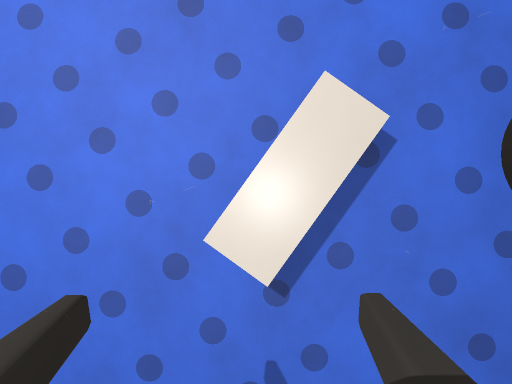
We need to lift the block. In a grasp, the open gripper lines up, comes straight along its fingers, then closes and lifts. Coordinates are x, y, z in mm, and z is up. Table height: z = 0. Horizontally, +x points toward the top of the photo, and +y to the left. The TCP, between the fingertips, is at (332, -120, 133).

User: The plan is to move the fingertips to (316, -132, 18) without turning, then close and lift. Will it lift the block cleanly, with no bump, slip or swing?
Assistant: No.

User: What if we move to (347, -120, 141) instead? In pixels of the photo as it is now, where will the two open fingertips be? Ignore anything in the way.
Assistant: (75, 264) and (367, 262)

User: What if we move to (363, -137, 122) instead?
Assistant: (158, 207) and (401, 204)

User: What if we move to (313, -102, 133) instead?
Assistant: (29, 371) and (298, 371)

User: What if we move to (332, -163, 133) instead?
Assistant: (232, 310) and (506, 309)
